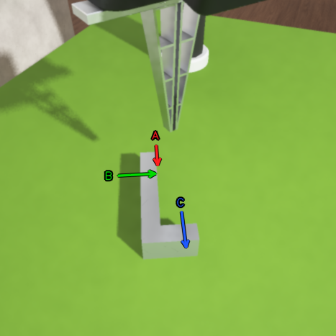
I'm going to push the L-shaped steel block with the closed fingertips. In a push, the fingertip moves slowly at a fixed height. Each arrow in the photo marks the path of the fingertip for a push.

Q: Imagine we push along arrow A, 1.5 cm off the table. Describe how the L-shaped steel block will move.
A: It slides along with almost no turn.
